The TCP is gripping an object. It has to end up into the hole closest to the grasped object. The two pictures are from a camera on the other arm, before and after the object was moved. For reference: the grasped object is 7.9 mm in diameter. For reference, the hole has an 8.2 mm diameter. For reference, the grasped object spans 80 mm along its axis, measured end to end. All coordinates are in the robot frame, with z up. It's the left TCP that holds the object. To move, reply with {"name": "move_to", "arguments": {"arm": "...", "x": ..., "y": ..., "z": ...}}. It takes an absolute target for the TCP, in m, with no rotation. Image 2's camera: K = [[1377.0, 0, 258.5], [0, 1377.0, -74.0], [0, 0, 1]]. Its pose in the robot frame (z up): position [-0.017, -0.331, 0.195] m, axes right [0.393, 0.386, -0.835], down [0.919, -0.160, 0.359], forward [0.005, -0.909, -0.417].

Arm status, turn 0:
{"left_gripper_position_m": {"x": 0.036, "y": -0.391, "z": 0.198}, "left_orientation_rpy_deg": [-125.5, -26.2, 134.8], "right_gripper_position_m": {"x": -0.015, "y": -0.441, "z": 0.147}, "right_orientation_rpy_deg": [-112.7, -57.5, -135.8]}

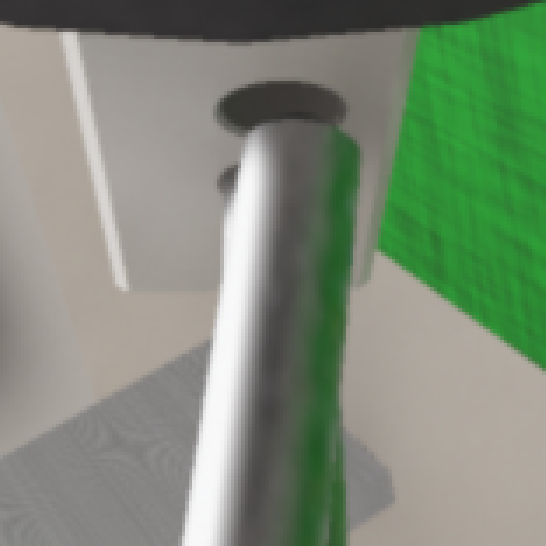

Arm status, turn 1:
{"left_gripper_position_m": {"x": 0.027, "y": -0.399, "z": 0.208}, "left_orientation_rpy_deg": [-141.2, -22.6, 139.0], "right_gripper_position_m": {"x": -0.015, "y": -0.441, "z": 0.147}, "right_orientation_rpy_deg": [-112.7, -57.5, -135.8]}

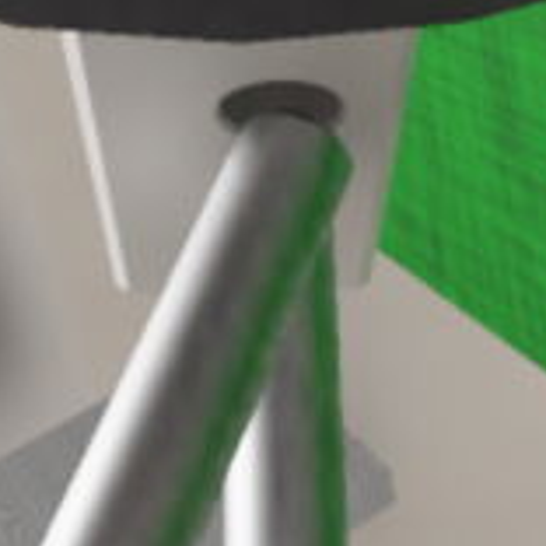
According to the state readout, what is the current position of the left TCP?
{"x": 0.027, "y": -0.399, "z": 0.208}
